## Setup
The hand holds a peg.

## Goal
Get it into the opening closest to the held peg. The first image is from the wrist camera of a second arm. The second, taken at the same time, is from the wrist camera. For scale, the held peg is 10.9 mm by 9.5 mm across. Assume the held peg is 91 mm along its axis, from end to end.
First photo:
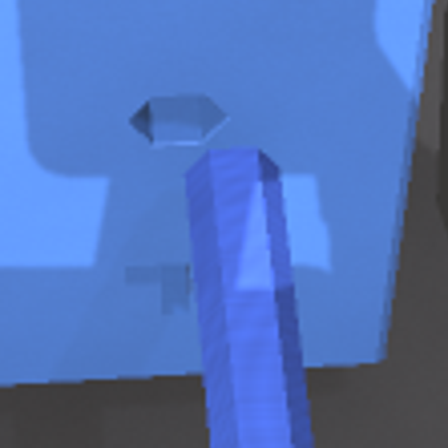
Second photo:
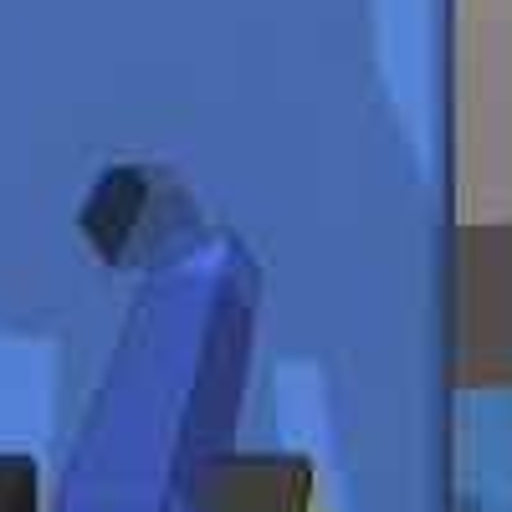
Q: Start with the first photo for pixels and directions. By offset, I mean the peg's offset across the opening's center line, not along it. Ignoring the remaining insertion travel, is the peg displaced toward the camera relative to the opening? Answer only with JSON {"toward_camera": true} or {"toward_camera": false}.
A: {"toward_camera": false}
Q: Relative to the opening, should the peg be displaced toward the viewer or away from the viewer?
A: Toward the viewer
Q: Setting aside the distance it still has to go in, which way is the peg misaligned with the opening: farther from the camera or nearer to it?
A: Farther
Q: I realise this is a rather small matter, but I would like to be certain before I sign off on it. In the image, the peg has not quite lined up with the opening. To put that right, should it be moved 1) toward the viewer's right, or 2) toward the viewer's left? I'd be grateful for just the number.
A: 2
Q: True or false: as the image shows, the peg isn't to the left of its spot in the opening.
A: True
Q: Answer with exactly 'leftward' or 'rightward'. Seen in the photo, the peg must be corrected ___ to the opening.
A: leftward
